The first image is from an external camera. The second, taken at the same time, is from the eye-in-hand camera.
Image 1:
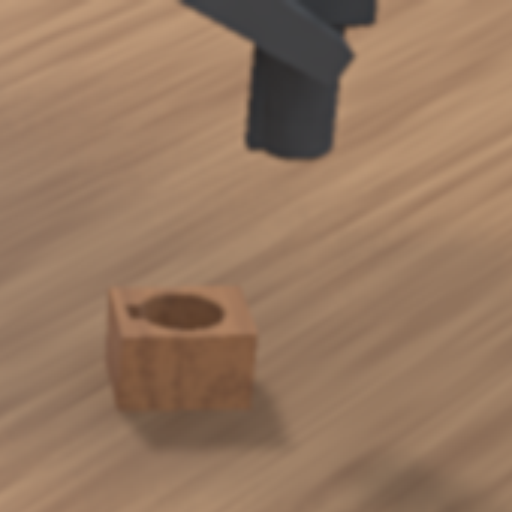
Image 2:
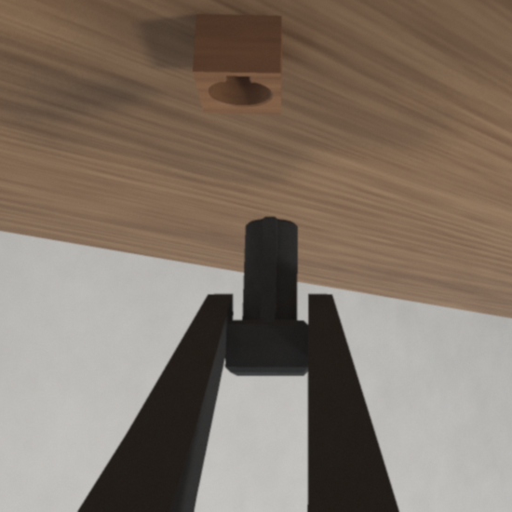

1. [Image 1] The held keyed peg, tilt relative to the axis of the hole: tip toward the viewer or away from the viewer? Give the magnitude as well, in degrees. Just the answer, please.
0°
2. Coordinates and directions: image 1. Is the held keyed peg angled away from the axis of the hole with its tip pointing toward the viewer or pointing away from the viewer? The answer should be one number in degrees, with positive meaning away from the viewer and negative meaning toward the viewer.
0
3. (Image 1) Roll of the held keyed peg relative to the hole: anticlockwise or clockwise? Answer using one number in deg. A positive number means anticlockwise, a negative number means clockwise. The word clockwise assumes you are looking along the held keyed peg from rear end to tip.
2
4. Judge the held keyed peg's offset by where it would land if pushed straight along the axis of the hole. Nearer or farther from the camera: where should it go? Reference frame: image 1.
nearer
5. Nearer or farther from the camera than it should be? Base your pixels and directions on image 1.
farther
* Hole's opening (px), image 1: x=182, y=310
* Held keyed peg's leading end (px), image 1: x=294, y=148
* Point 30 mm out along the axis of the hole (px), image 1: x=196, y=135
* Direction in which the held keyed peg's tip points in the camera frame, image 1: [0.00, 0.82, 0.57]
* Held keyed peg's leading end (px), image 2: x=271, y=224
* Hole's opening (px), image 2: x=239, y=94
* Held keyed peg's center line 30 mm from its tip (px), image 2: x=268, y=360
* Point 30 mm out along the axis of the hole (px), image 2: x=234, y=229
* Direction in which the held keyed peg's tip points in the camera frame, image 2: [0.00, -0.94, 0.33]
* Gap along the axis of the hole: 24.6 mm
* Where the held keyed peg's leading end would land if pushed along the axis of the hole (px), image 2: x=274, y=124
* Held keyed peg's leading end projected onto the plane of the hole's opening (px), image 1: x=280, y=289
